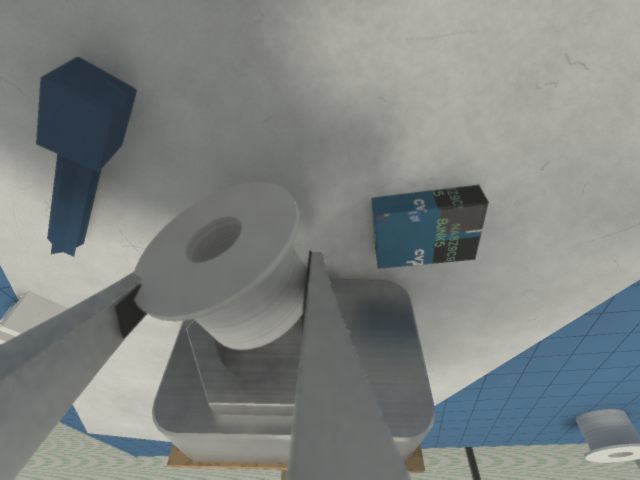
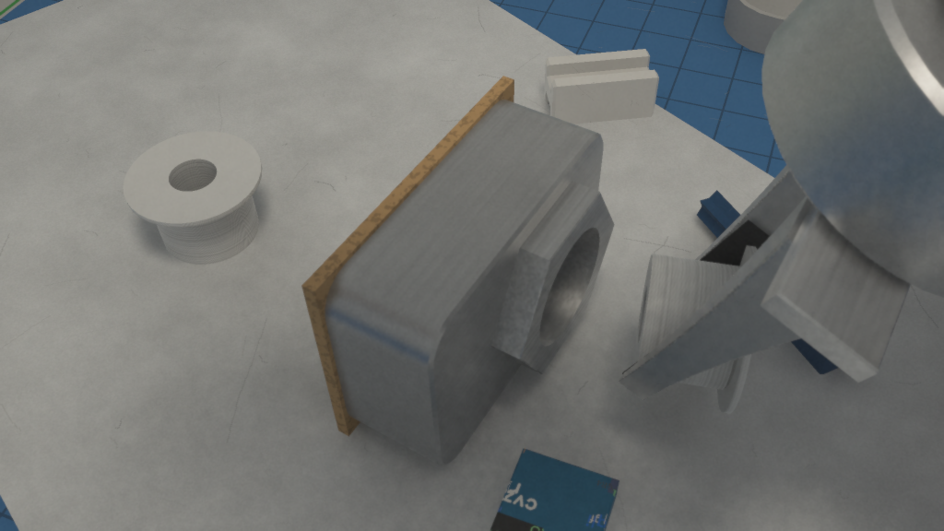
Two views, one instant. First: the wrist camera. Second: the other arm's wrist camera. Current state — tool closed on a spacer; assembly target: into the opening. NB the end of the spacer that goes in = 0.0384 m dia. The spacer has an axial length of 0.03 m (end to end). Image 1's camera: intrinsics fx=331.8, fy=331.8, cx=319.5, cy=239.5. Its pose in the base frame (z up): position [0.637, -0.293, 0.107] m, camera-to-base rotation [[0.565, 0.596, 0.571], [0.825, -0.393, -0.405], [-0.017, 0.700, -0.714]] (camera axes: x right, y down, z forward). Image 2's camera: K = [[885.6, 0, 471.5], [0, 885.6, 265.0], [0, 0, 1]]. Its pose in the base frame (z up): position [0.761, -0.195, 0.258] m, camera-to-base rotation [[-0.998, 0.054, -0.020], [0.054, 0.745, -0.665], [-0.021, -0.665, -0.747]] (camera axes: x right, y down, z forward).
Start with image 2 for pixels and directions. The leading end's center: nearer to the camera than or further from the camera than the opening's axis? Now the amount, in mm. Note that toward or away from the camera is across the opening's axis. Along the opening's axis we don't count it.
1.9 mm nearer

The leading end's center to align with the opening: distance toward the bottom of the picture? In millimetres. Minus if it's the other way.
1.3

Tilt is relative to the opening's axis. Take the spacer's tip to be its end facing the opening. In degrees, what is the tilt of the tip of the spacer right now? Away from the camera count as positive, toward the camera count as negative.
-13°

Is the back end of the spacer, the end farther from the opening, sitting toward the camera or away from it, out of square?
Away from it

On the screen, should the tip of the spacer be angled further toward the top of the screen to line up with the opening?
Yes

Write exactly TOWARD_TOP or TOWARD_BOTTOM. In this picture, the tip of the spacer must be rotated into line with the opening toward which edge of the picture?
TOWARD_TOP

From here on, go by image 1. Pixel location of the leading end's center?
(259, 297)

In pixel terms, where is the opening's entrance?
(267, 329)

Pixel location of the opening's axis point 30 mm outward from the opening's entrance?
(258, 283)

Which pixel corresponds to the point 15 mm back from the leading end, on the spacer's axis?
(238, 270)

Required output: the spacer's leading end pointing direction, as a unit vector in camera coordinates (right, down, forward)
[0.33, 0.68, 0.65]

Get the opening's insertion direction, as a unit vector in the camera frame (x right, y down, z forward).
[0.00, 0.71, 0.70]

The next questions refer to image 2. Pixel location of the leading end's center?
(642, 314)

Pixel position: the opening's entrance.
(570, 287)

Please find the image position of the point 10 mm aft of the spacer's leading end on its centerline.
(674, 319)

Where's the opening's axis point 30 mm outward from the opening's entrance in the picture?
(656, 324)

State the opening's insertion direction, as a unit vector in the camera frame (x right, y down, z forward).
[-0.85, -0.38, 0.36]

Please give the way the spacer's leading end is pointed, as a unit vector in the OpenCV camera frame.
[-0.98, -0.15, 0.15]

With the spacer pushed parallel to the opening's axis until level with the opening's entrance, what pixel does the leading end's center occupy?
(570, 283)

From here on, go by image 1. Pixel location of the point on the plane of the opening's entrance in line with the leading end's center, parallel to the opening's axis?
(267, 334)
